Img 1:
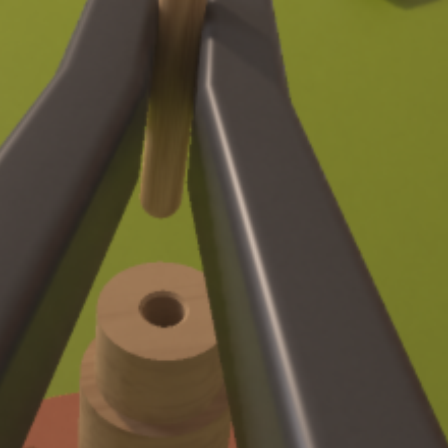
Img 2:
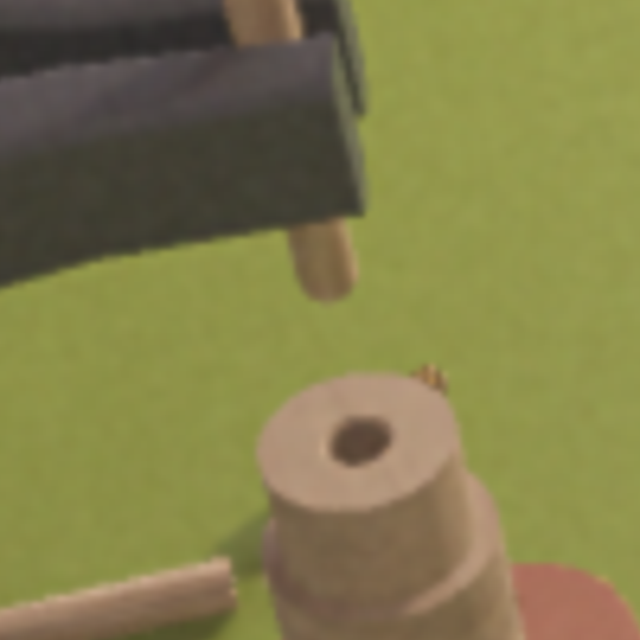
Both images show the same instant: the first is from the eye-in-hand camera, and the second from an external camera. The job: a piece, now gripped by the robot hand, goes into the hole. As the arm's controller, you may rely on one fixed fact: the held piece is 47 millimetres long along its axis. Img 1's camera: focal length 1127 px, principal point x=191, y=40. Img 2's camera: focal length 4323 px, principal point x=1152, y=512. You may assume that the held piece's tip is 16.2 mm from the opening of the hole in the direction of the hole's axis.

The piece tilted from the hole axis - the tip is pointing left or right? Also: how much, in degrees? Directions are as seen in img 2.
1° right
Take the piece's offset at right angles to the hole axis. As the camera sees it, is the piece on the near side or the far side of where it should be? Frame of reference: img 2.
the far side
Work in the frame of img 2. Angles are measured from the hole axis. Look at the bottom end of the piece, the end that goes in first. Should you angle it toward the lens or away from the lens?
toward
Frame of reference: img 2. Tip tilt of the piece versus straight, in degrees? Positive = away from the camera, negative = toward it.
+2°
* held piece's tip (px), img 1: x=159, y=212
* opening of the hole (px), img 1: x=164, y=308
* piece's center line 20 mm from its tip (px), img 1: x=173, y=84
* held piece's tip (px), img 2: x=332, y=295
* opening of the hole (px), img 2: x=357, y=440
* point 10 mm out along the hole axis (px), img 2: x=337, y=359
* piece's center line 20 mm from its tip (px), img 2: x=289, y=124
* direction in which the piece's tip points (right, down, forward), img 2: [0.05, 0.69, 0.72]
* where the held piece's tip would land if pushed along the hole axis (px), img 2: x=363, y=427
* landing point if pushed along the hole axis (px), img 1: x=152, y=304
